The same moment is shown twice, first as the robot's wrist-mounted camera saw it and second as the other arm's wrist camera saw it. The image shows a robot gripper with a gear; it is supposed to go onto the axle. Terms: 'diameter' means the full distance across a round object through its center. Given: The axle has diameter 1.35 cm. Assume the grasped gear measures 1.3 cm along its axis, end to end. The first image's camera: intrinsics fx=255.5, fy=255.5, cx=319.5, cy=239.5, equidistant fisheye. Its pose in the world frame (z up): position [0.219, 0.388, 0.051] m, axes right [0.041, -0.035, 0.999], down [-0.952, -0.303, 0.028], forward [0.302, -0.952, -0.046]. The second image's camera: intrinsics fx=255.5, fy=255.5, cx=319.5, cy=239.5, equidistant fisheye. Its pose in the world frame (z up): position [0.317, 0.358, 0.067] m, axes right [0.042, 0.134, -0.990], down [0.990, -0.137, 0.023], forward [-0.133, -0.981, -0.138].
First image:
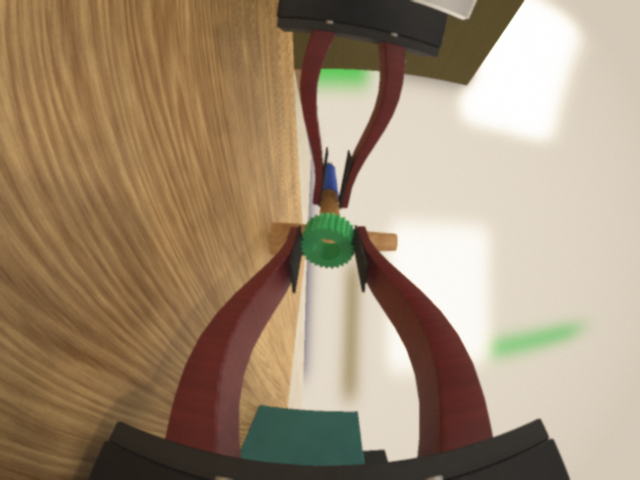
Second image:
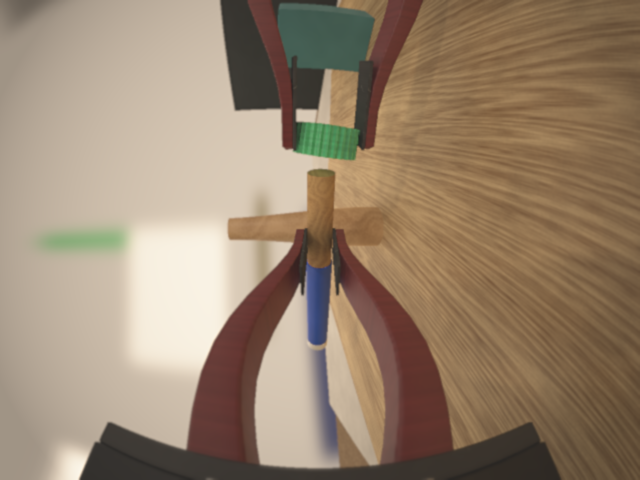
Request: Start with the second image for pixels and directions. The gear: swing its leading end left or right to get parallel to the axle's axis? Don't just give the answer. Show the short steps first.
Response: Leading end at (323, 155)
10 mm back along its center line: (327, 133)
If it were straight, that would be at (324, 133)
The difference has a component of 2.5 px right
At about 2.29 px/mm, that's 2.5 / 2.29 = 1.1 mm
Its tail end leans asin(1.1 / 10) = 6° that way, so its leading end points left
So: Right
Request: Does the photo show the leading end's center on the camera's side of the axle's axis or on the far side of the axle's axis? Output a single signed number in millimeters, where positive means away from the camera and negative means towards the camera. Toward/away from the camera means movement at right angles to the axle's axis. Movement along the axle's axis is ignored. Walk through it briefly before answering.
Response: The second image: leading end at (323, 155), axle at (321, 172)
The first image: leading end at (329, 233), axle at (330, 231)
Let g be the gap along the axis, d the offset away from the second image's camera, and s the offset to the right in the second image
s ≈ 1.0 mm
In the second image it looks 7.9 mm out along the axis: 0.95 g + 0.3 d = 7.9
In the first image it looks 1.2 mm out along the axis: 0.5 g + 0.85 d - 0.17 s = 1.2
Solving: g = 9.6 mm, d = -4.0 mm
So: -4.0
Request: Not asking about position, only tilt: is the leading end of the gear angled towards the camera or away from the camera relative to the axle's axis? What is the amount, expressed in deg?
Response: Towards, 10°
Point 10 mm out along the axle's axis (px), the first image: (330, 240)
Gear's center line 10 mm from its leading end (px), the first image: (327, 245)
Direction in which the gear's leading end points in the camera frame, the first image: [0.15, -0.65, 0.75]
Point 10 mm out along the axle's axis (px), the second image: (321, 152)
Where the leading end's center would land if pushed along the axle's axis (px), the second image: (323, 175)
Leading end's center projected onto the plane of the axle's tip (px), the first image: (329, 224)
